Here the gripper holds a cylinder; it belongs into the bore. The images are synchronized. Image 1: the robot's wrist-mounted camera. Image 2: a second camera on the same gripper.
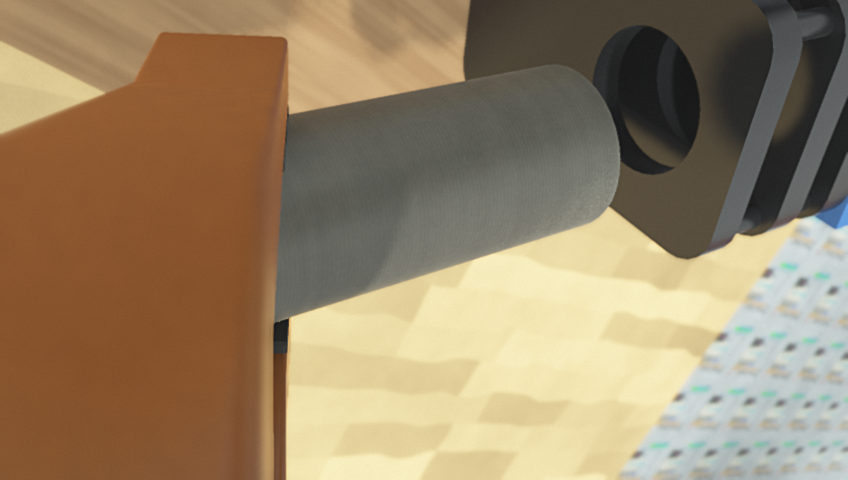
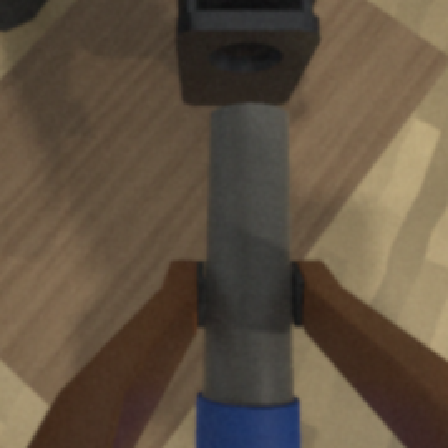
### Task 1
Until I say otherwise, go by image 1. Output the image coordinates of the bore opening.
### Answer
x=642, y=101

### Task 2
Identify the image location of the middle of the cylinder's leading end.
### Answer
x=560, y=147

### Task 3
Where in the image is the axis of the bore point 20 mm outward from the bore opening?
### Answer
x=559, y=120

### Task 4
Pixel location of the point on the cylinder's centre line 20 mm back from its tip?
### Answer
x=465, y=171

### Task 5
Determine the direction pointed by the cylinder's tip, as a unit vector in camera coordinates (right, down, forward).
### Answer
[0.84, -0.24, 0.49]

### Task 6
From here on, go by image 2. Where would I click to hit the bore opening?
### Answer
x=245, y=58

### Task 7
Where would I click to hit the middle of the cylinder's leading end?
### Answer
x=249, y=116

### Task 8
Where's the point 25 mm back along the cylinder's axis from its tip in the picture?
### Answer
x=248, y=186

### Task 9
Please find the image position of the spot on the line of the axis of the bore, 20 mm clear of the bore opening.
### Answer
x=246, y=108

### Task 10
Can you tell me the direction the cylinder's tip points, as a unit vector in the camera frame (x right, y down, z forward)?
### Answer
[0.03, -0.97, 0.26]

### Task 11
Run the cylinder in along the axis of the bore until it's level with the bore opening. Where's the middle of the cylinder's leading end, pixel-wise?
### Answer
x=248, y=50

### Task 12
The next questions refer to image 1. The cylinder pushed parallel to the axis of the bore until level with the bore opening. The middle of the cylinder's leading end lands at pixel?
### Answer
x=668, y=119

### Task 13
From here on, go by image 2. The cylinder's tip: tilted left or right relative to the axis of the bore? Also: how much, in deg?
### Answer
1.2° right

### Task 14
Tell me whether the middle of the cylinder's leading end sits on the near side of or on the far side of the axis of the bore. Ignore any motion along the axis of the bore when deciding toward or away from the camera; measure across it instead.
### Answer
near side

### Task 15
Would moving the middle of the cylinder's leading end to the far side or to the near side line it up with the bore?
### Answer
far side

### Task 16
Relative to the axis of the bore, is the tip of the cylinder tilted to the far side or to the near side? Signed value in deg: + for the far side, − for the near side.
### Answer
1.9

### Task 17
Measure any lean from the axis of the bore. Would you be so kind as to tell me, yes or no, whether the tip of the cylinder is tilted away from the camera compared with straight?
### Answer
Yes

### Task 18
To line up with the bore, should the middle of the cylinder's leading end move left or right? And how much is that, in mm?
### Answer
1.0 mm left

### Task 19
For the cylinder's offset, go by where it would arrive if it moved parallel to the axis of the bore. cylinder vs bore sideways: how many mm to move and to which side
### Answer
1.0 mm, left

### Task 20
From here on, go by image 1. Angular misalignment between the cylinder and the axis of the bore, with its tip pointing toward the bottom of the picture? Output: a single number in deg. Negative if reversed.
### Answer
0.1

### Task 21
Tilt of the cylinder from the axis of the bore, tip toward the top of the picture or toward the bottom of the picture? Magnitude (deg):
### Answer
0.1° down
